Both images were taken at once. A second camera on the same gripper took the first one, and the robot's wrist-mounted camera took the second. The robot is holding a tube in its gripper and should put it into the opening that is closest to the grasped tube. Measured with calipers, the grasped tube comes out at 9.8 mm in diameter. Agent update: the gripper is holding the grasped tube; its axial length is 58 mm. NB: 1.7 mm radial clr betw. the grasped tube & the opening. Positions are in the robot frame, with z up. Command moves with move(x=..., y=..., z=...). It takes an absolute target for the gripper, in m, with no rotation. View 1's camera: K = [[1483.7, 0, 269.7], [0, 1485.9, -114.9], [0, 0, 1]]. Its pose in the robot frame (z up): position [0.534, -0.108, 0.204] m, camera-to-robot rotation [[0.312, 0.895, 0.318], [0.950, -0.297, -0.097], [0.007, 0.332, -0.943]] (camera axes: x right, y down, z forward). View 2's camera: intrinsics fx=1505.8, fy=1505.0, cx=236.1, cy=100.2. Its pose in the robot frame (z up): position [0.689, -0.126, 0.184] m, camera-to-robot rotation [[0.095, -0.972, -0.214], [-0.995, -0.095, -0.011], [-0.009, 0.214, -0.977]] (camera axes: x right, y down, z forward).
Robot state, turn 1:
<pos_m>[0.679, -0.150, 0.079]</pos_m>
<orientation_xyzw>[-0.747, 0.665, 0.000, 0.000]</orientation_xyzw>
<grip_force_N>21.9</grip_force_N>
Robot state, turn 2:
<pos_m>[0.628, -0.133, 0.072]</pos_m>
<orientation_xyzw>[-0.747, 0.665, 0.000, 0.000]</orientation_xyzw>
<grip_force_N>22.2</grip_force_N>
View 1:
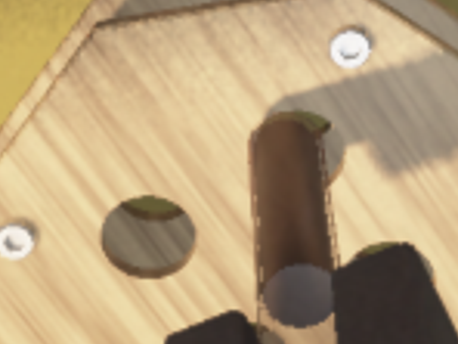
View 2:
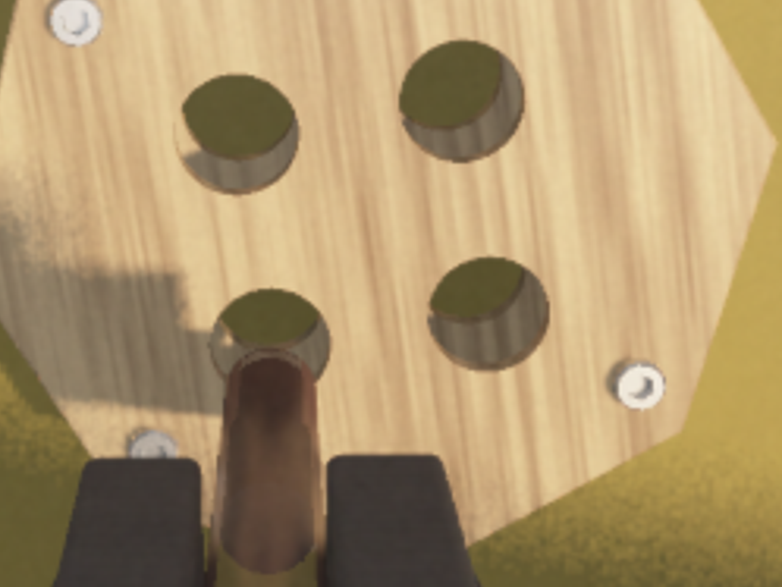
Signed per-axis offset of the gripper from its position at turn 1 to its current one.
[-0.051, 0.017, -0.007]
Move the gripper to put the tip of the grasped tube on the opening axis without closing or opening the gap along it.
move(x=0.632, y=-0.133, z=0.072)
